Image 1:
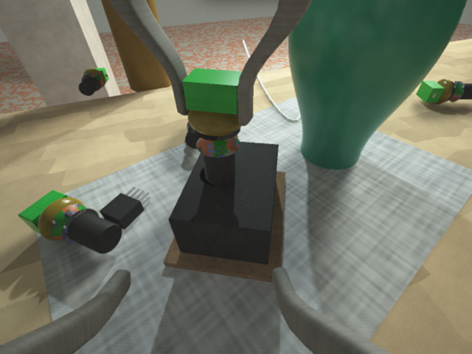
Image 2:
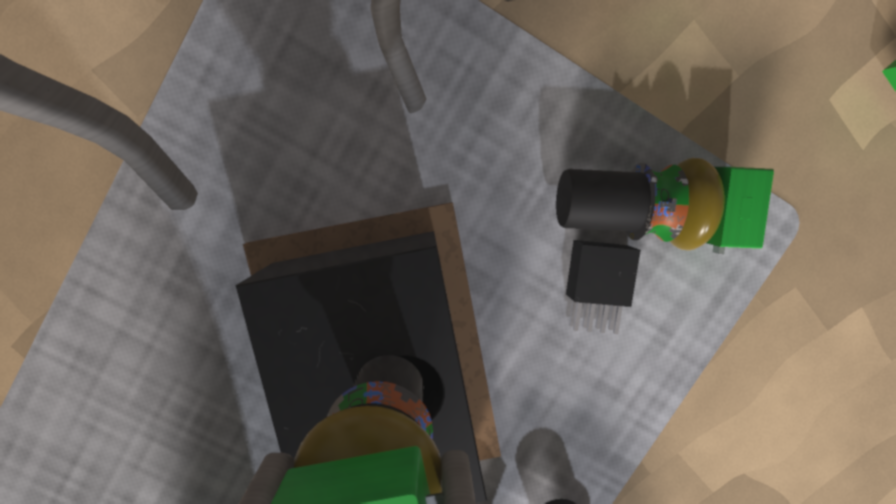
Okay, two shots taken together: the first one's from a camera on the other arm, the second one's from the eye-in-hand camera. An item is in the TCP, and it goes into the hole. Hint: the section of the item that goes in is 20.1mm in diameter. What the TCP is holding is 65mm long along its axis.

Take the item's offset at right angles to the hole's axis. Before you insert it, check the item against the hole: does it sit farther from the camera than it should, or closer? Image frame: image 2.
Closer
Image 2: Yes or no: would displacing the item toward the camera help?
No
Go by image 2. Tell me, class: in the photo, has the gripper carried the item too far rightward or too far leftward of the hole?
It has carried it too far leftward.
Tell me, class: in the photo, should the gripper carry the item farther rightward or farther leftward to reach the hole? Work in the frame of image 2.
It should carry it farther rightward.
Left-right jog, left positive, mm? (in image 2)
-5.0 mm
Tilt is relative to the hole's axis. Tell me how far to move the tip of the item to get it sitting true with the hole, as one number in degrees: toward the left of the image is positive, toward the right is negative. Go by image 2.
1.8°
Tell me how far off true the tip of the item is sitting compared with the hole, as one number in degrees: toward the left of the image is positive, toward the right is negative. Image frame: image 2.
-1.8°
